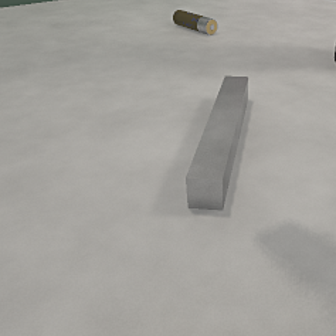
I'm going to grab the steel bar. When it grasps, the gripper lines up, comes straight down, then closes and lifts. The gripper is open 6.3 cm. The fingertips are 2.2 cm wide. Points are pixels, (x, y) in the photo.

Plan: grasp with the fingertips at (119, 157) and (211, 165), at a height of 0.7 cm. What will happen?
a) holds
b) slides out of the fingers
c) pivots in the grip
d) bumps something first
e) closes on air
d
